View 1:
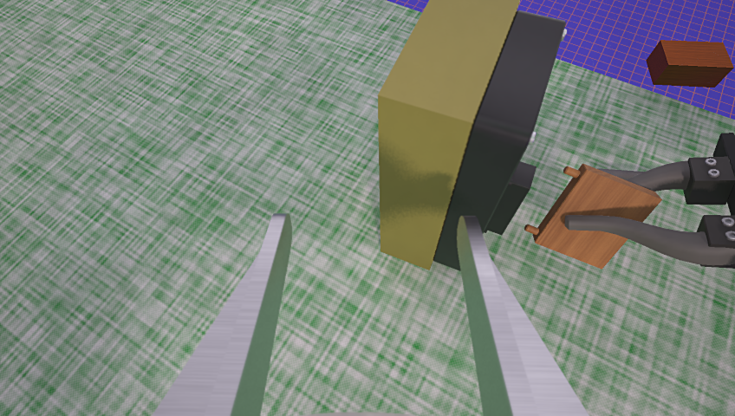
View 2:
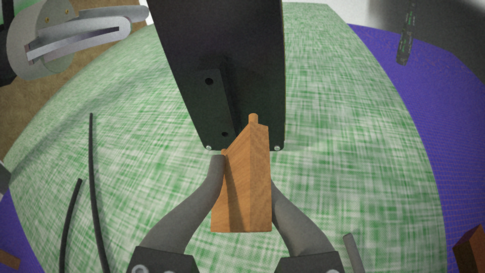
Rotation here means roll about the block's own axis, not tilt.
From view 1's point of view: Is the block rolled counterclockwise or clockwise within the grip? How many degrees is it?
Counterclockwise, 22°
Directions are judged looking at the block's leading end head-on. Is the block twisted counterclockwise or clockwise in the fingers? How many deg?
Counterclockwise, 22°
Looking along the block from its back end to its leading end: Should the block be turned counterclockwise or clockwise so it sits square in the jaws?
Counterclockwise
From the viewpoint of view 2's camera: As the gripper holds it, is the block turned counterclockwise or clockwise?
Clockwise
